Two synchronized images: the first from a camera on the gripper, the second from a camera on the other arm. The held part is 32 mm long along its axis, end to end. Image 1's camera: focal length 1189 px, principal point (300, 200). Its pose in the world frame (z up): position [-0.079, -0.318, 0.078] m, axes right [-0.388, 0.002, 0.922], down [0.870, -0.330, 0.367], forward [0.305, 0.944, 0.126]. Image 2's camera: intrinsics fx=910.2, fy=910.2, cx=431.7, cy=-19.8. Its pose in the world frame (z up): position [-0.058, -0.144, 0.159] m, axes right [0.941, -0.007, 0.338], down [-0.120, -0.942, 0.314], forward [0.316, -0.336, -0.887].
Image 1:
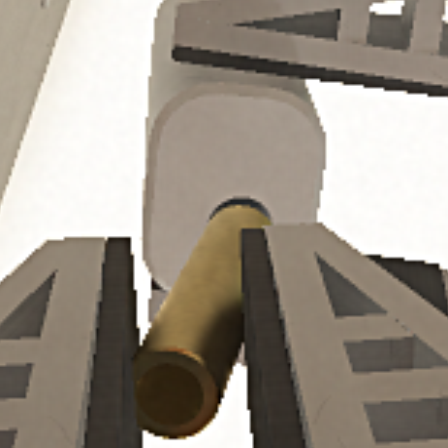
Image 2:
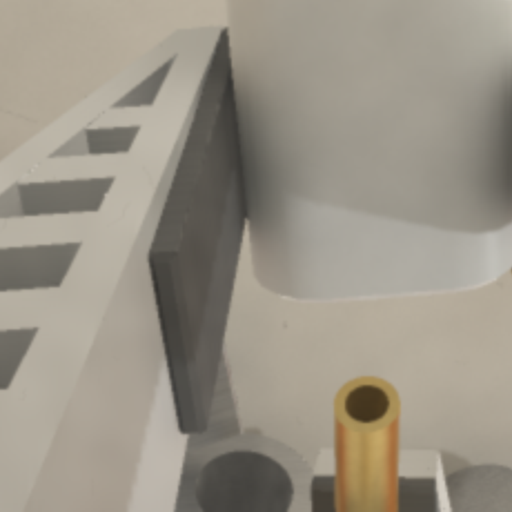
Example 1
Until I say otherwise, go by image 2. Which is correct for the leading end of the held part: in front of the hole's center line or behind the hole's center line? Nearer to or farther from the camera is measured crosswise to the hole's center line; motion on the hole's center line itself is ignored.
behind

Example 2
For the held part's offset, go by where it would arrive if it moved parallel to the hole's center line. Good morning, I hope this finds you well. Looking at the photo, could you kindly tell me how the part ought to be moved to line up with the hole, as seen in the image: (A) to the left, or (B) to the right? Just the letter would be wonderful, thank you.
B

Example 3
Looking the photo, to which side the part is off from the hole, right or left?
Left

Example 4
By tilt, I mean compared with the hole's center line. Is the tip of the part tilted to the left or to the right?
The tip is tilted to the right.

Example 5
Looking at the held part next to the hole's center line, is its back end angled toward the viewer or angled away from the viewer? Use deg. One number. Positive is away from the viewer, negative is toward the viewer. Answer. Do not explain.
12
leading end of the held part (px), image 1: (240, 241)
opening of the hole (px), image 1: (240, 228)
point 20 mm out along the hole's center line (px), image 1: (253, 313)
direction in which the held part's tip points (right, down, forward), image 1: [0.10, -0.29, 0.95]
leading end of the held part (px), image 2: (366, 403)
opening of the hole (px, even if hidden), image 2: (418, 251)
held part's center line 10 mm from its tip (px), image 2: (366, 469)
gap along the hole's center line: 17.6 mm
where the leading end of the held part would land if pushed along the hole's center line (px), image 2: (355, 247)
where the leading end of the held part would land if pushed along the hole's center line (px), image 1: (230, 173)

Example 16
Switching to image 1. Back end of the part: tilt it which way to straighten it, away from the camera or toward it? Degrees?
Away from the camera, 7°

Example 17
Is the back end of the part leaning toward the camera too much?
Yes

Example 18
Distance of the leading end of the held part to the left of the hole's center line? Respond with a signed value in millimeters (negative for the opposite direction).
0.2
